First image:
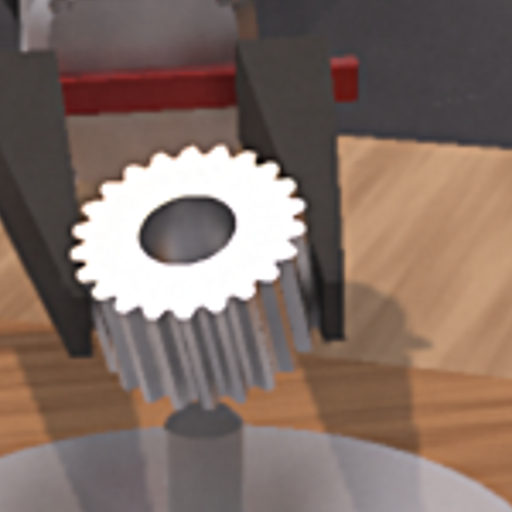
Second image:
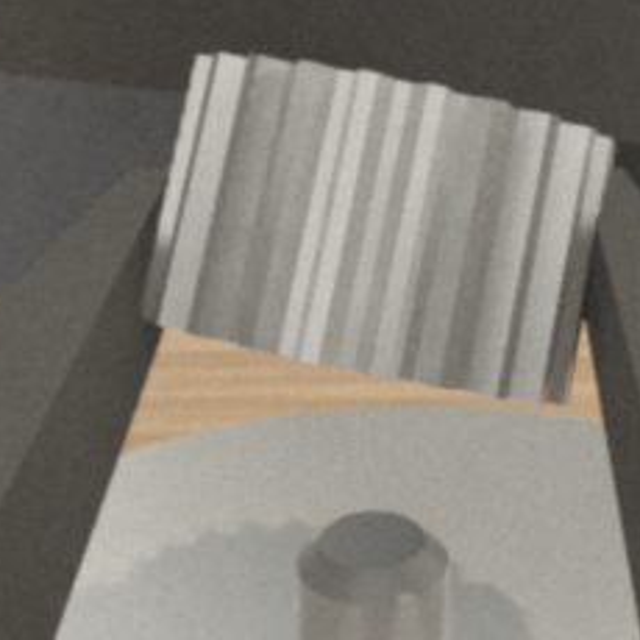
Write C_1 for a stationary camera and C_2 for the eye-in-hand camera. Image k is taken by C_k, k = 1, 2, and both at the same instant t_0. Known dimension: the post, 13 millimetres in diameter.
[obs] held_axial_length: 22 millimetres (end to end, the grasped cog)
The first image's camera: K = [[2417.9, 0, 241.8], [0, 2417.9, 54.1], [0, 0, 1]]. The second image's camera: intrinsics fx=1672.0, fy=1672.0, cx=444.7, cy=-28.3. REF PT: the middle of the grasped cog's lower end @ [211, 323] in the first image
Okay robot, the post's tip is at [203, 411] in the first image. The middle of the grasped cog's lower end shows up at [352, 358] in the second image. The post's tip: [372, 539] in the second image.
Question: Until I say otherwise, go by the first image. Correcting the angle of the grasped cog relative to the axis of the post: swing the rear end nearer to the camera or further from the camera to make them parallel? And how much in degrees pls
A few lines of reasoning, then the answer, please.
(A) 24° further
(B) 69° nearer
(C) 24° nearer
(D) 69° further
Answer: If it were straight, the grasped cog would be seen about 68° from end-on
It's seen about 44° from end-on
Its rear end leans 68 - 44 = 24° nearer to the camera, so its bottom points further from the camera
Answer: A
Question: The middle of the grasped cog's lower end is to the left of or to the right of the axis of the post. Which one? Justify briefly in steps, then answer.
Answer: Bottom at [211, 323], post at [203, 411]
Gap along the axis ≈ 16.0 mm
Pushed straight on, it lands at [214, 413]
Its miss has a component of 10.2 px to the right
Scale that way ≈ 6.09 px/mm
Offset = 10.2 / 6.09 = 1.7 mm
Answer: right
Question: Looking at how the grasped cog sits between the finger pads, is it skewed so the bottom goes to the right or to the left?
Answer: right
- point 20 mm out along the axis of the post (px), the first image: [200, 297]
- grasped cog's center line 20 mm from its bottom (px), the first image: [189, 237]
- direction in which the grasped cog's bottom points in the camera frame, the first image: [0.17, 0.74, 0.65]
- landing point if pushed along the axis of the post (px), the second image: [354, 530]
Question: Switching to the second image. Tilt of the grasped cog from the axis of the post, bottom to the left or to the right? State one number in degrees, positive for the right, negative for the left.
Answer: -13
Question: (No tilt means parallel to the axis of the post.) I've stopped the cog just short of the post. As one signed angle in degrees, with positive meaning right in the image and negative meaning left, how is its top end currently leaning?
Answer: 13°
